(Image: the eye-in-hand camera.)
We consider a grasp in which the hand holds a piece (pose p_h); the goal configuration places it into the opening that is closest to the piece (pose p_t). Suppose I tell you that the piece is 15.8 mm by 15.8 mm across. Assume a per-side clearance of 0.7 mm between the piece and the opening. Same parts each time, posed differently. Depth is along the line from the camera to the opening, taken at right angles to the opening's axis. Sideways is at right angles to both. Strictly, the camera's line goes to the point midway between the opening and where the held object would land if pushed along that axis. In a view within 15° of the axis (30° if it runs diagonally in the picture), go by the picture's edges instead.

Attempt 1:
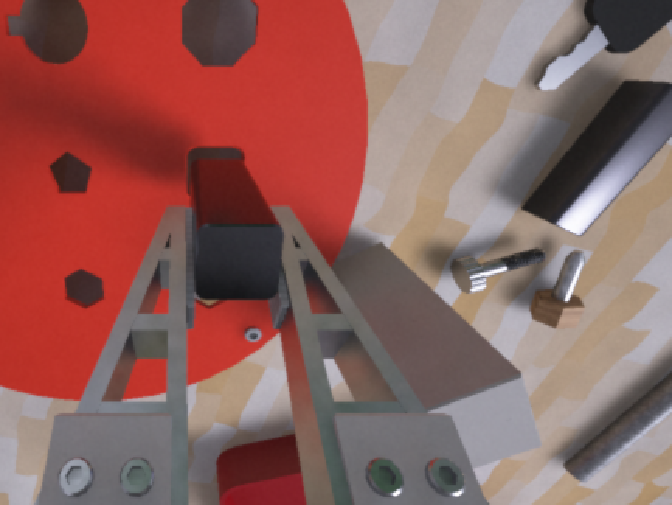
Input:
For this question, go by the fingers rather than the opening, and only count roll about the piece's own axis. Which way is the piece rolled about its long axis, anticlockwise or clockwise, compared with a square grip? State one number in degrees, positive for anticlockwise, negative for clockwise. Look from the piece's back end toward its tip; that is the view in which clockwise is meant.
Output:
0
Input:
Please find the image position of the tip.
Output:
(217, 185)

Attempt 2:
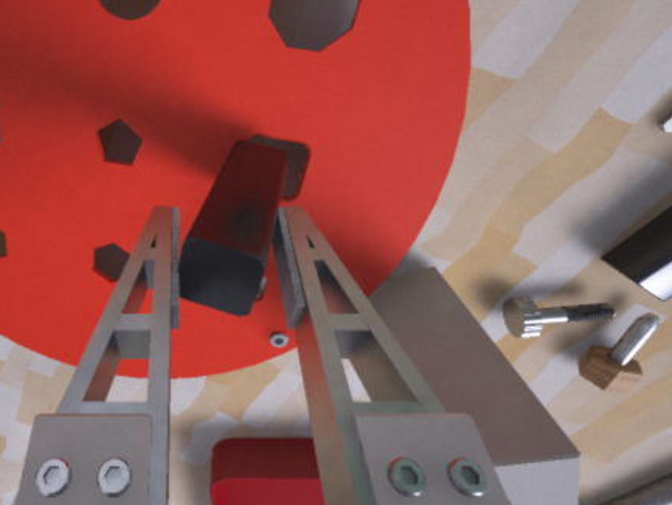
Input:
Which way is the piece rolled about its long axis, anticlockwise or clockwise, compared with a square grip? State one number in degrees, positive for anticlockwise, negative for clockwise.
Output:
-8
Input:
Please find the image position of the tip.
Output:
(256, 170)

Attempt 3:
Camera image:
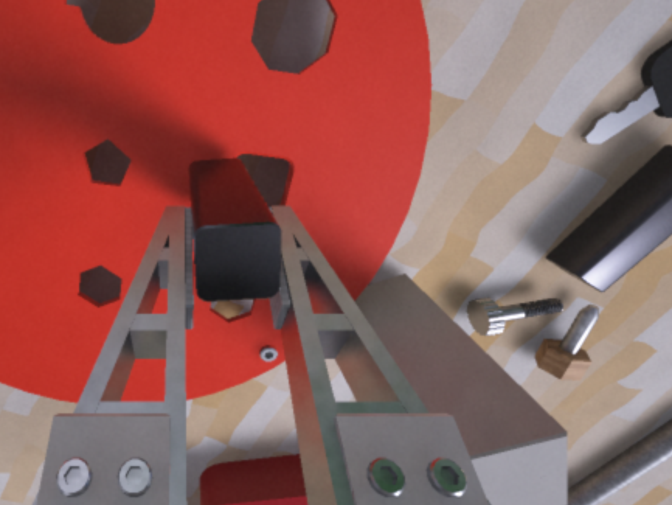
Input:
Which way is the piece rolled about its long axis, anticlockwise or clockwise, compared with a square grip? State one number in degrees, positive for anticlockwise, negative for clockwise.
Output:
4
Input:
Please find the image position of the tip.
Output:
(216, 185)

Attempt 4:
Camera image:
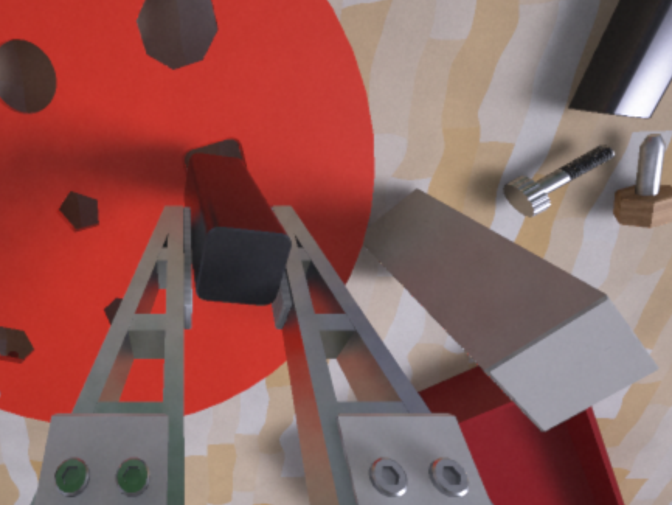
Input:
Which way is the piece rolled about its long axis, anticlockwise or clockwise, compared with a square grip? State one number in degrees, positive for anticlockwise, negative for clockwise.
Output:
-8
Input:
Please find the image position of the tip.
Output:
(213, 181)
